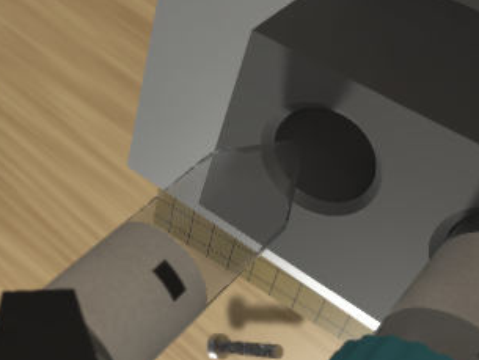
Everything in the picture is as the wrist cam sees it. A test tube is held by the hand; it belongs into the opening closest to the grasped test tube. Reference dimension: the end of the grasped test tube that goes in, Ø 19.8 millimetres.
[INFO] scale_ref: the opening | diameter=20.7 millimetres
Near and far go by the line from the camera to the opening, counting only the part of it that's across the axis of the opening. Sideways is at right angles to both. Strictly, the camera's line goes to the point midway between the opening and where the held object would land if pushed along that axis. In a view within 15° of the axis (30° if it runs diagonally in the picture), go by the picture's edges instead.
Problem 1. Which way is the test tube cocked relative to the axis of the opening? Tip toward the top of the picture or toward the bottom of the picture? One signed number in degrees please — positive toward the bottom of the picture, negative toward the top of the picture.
0

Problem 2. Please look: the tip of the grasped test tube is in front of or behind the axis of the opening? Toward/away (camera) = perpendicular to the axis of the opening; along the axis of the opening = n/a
Behind

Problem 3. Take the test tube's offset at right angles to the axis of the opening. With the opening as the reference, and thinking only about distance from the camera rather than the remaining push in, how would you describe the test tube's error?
Further from the camera than the target

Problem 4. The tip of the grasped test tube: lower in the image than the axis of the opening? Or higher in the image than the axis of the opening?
Higher

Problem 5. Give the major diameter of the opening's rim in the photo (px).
110 px

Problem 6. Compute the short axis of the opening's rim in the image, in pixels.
86 px

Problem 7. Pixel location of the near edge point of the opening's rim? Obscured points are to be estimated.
(352, 130)

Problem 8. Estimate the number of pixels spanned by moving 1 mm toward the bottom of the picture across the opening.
5.3

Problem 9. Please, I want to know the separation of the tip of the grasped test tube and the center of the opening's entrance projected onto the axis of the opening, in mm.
0.2 mm

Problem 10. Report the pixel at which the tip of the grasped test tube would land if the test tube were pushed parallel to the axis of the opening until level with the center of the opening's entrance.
(291, 151)

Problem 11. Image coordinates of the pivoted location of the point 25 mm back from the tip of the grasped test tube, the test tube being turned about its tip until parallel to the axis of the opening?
(217, 217)
